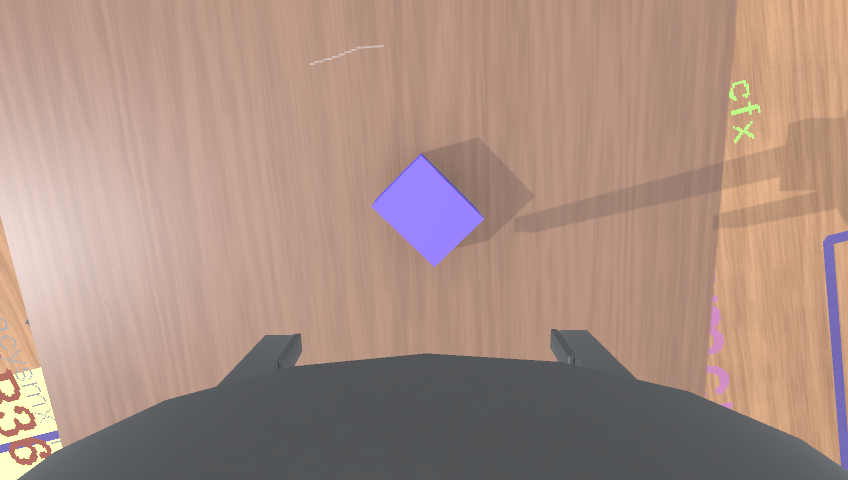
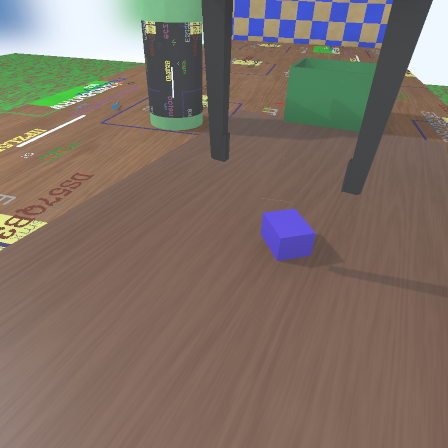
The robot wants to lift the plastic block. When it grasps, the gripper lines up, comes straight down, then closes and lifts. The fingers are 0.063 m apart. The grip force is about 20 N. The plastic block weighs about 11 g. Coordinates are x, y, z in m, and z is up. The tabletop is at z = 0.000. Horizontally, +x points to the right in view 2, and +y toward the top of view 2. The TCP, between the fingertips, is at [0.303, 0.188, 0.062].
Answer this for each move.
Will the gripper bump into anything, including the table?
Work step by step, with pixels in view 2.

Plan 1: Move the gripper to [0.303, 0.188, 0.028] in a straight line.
Path of the gripper's tip: [280, 174] to [273, 227]
Height above the table: 0.062 m to 0.028 m
Nothing is in the way.
Answer: No.
